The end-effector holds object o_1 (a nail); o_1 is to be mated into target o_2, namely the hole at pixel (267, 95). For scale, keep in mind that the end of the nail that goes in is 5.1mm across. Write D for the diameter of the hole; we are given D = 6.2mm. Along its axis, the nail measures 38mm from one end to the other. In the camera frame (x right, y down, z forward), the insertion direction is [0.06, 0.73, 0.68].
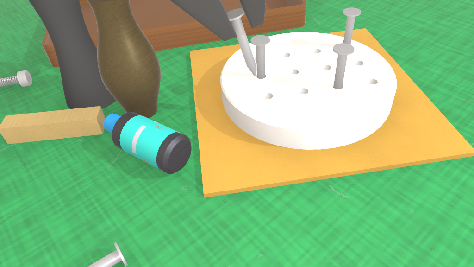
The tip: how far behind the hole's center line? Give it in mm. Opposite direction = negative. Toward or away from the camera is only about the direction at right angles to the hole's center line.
+3.1

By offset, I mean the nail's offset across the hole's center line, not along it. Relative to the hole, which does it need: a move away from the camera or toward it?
toward

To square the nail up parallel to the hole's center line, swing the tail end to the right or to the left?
Right

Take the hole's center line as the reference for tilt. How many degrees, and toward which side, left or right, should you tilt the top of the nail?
14 degrees, right

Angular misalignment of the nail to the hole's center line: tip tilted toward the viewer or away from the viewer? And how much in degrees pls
1° toward

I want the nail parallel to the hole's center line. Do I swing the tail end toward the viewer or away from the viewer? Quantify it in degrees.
1° toward
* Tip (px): (254, 75)
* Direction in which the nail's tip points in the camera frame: [0.31, 0.72, 0.62]

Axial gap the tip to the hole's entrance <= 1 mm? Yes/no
No
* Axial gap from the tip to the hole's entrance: 12.4 mm
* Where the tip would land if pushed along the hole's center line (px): (255, 93)
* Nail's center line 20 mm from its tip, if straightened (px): (253, 44)
